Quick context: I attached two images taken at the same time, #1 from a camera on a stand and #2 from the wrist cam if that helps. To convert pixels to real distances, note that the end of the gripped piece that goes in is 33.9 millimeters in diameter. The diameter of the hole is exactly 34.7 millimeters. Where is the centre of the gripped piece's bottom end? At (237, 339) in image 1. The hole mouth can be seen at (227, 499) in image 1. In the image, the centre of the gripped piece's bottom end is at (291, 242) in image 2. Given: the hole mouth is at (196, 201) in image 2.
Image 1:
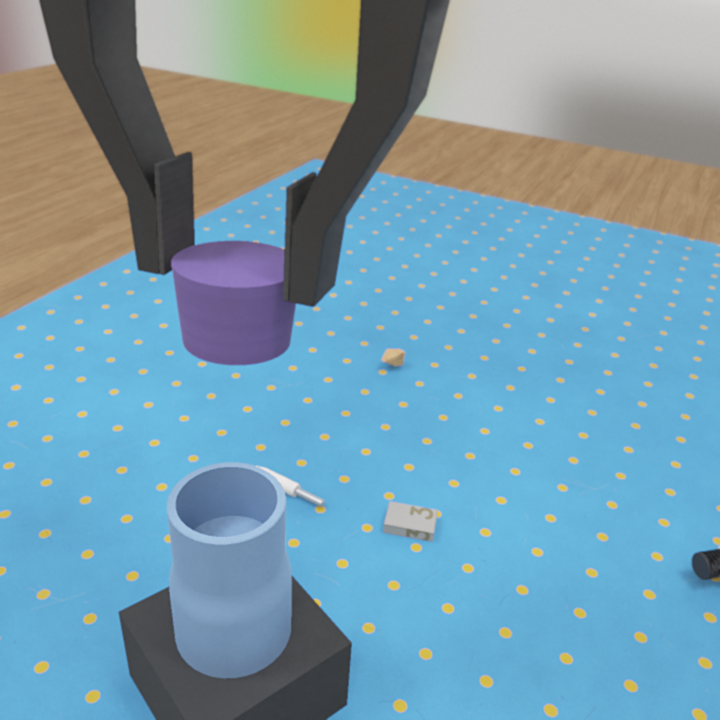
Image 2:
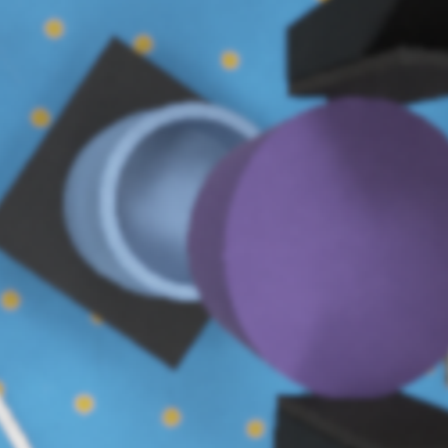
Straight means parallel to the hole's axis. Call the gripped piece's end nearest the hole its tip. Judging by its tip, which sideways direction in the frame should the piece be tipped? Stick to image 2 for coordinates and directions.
Right
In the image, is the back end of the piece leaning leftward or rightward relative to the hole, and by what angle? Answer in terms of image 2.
Rightward, 4.2°
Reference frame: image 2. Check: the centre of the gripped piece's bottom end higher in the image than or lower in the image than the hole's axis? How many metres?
Lower, 0.0061 m
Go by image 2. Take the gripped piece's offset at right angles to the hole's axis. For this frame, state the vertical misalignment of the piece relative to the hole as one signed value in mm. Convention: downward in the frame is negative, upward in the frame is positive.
-6.1 mm
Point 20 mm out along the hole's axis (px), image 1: (224, 454)
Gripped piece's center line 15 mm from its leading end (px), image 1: (237, 293)
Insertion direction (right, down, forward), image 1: [-0.06, 0.84, 0.53]
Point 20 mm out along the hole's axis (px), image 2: (218, 201)
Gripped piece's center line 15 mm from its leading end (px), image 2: (333, 246)
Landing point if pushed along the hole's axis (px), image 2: (197, 231)
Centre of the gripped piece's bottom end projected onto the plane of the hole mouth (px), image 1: (243, 503)
